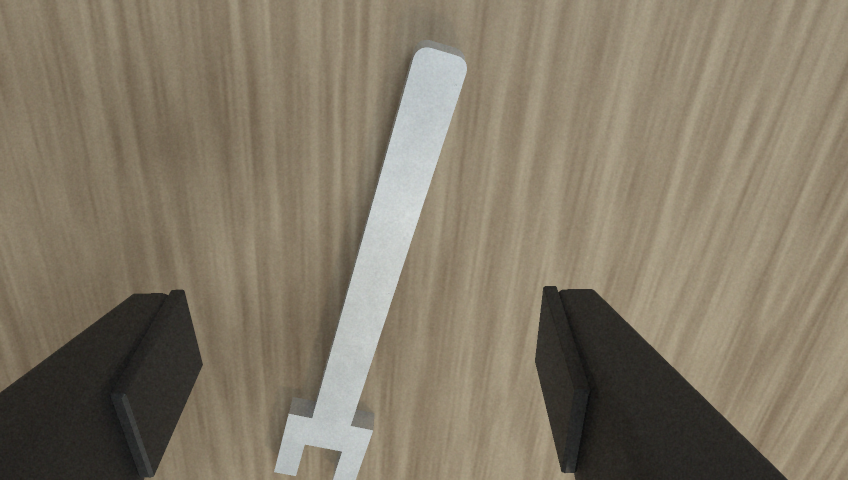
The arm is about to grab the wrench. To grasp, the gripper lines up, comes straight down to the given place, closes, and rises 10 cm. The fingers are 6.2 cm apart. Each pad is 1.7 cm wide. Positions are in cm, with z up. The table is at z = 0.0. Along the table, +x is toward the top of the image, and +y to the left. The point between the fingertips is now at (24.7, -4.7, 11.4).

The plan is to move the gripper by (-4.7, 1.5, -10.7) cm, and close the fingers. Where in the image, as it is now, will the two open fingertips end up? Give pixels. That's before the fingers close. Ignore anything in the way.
(269, 243) and (437, 241)

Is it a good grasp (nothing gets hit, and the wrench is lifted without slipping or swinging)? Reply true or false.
true
